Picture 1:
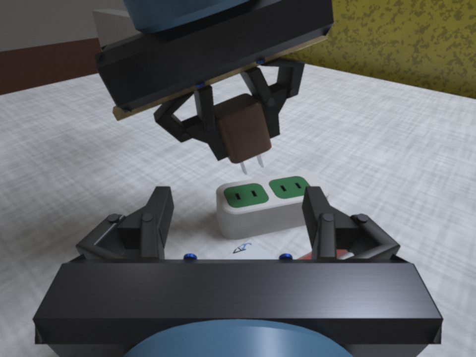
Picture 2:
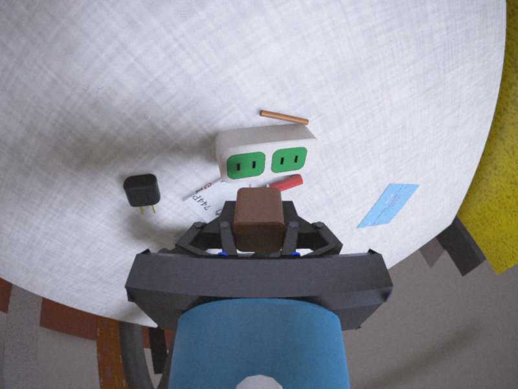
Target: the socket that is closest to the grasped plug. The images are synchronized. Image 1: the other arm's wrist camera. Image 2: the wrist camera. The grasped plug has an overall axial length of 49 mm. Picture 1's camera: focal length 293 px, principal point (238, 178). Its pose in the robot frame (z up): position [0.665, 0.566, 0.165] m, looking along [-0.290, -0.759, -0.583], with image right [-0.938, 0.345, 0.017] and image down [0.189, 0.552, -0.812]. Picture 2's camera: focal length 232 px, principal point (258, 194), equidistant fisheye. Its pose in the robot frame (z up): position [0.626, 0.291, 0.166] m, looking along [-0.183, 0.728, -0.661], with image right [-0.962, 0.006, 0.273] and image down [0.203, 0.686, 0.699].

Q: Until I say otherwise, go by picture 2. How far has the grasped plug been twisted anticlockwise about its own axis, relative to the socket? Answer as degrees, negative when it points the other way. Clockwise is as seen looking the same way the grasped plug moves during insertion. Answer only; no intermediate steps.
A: 2
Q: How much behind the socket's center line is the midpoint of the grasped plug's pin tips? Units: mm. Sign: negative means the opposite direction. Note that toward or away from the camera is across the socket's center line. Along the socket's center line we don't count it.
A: 3.1
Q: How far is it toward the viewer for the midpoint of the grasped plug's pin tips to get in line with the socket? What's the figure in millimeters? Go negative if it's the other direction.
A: 3.1
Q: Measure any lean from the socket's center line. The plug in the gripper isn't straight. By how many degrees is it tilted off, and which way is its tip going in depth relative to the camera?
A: 11°, tip away from the camera
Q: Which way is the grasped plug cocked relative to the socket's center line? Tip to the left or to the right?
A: Right
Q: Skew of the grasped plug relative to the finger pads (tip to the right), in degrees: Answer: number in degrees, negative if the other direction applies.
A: 0
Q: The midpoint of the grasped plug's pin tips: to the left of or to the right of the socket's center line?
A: Right
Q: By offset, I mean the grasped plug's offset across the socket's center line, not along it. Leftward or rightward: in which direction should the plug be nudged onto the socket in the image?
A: Leftward
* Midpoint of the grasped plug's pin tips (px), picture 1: (253, 169)
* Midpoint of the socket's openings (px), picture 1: (245, 194)
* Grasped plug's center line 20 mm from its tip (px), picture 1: (245, 144)
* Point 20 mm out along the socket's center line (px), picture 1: (246, 172)
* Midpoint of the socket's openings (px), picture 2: (246, 165)
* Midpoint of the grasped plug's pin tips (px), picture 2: (259, 187)
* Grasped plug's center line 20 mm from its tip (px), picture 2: (259, 205)
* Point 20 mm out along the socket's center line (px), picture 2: (252, 182)
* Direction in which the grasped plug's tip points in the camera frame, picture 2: [0.00, -0.64, 0.77]
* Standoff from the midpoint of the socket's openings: 23.7 mm
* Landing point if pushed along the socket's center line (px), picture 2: (250, 167)
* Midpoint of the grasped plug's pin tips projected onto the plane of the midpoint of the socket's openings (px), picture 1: (251, 195)
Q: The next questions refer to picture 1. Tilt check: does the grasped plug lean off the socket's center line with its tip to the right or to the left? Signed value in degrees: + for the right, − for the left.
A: 17
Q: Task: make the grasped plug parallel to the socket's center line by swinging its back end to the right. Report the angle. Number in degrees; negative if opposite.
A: 17
